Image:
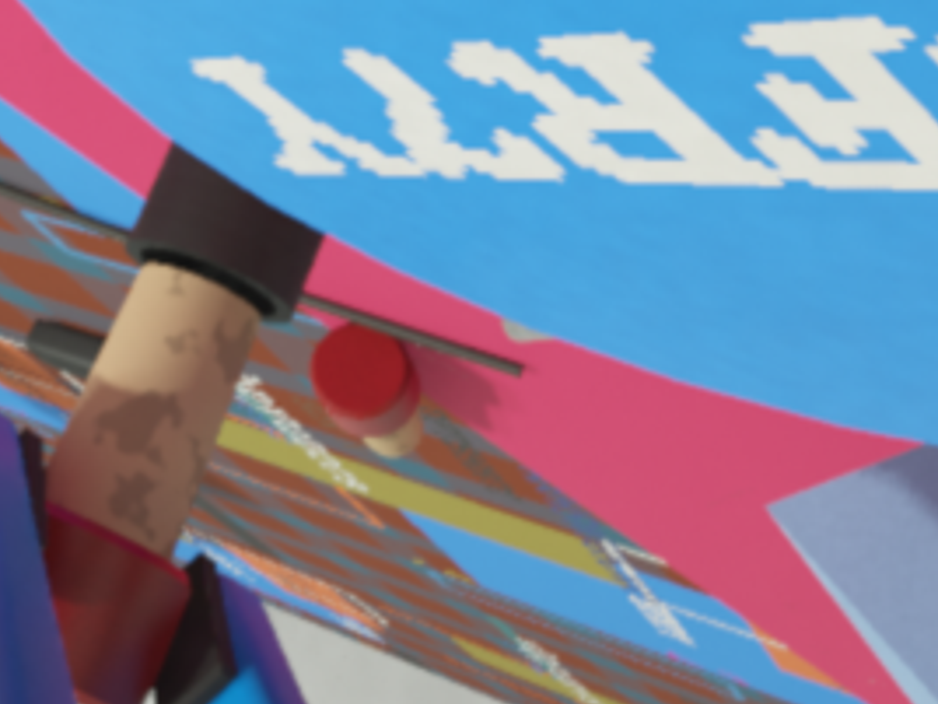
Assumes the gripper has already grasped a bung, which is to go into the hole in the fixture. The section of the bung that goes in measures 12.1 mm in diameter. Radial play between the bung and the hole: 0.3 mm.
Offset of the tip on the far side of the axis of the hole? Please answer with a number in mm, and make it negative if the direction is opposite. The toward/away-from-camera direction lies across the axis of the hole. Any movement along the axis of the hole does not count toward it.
0.0

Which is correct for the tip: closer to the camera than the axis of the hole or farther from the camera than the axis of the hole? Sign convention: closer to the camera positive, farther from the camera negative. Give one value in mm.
0.0

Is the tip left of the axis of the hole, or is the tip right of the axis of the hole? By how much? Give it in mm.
0.1 mm left

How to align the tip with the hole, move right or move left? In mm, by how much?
0.1 mm right

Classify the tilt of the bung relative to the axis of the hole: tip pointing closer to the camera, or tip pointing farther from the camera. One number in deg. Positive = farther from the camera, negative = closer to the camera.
0
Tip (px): [201, 295]
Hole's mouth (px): [207, 282]
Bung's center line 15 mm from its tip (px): [131, 458]
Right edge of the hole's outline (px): [276, 313]
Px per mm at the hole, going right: 11.8
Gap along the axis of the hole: 1.3 mm
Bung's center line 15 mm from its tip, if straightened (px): [131, 458]
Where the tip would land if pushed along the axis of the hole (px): [206, 282]
